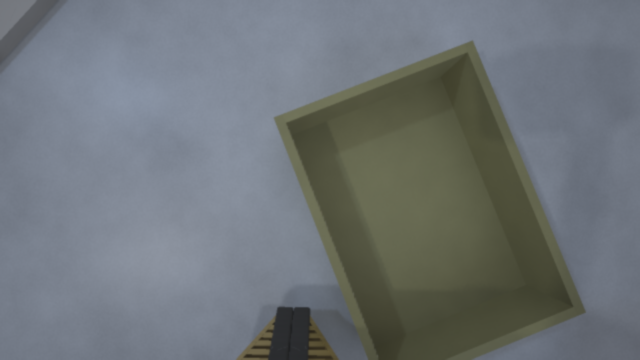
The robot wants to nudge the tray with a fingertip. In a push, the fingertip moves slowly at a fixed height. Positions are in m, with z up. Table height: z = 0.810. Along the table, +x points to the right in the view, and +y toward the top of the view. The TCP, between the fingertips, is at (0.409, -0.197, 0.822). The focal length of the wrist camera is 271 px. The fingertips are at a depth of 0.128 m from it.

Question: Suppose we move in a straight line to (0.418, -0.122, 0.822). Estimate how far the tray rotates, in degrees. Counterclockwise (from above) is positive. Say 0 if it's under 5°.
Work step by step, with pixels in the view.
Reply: The push goes from (294, 321) to (313, 161).
In the view, it goes mostly up.
The center of mass is at (412, 210).
The push's line passes left of the center of mass.
Pushing up, left of the center of mass, turns it clockwise.
Answer: -17

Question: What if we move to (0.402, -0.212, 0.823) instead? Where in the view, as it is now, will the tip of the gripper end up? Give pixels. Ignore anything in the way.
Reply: (278, 355)

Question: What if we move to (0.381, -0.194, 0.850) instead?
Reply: (209, 352)
